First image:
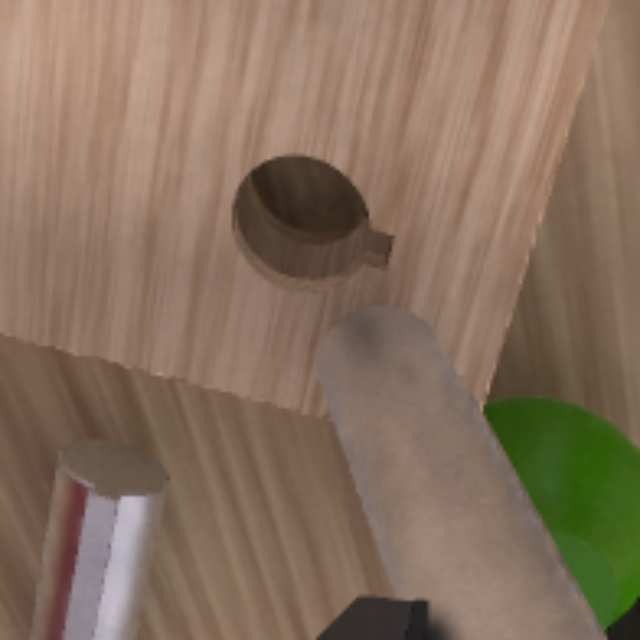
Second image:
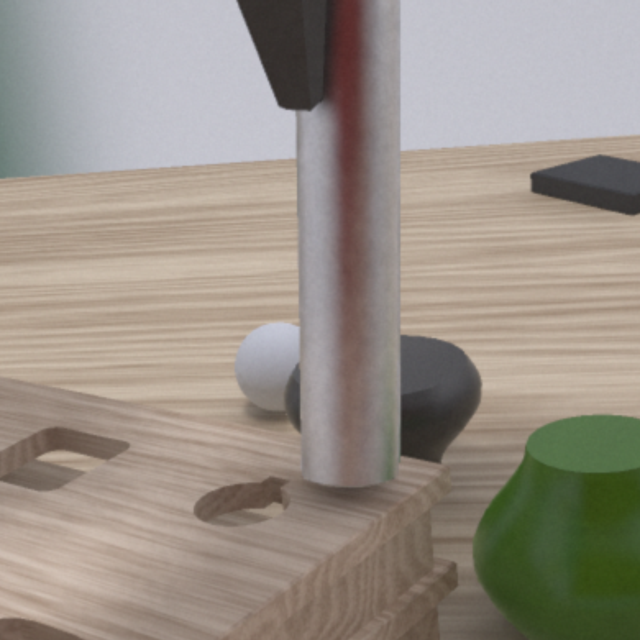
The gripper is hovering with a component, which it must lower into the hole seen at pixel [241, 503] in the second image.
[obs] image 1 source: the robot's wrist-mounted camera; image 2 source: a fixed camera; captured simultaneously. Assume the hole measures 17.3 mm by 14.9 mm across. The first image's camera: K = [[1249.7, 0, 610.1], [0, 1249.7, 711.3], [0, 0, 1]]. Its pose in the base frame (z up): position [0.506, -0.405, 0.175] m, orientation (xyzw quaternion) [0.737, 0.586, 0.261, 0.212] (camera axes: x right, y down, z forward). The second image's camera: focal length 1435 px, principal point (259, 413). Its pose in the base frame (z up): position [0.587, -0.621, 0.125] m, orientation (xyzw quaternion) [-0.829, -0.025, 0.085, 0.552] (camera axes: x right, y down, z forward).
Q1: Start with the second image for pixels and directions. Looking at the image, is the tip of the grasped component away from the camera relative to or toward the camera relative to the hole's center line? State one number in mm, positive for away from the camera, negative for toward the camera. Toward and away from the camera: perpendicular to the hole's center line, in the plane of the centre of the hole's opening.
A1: 1.3
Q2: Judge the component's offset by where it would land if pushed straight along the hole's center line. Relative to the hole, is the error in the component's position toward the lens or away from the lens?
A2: Away from the lens
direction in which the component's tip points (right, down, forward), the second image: [0.02, 0.98, 0.22]
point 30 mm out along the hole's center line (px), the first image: (283, 331)
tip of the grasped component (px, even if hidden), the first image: (380, 365)
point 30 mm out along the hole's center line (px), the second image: (217, 317)
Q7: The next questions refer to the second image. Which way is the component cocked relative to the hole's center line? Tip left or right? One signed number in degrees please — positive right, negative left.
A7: -5.4
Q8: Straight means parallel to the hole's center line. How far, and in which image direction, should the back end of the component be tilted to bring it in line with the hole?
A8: 5.4° to the left
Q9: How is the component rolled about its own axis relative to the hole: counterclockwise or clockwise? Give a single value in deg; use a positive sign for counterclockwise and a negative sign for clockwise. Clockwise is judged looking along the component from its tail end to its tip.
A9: -6.3
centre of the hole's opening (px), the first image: (302, 226)
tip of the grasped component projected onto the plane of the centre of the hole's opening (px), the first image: (380, 358)
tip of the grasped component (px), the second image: (349, 475)
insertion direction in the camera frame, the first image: [-0.14, -0.62, 0.77]
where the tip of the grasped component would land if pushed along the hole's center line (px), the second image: (351, 487)
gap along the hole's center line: 2.1 mm
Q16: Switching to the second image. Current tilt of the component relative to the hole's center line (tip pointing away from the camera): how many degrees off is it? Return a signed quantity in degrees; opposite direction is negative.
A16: -9.6
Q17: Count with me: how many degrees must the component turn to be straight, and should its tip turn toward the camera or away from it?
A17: 9.6 degrees, away from the camera.
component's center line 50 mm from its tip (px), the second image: (347, 140)
